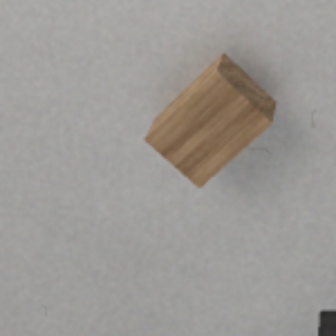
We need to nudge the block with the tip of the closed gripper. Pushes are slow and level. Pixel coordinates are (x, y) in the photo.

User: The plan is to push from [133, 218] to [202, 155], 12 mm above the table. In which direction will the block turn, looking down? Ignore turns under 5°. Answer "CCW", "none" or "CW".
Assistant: CCW
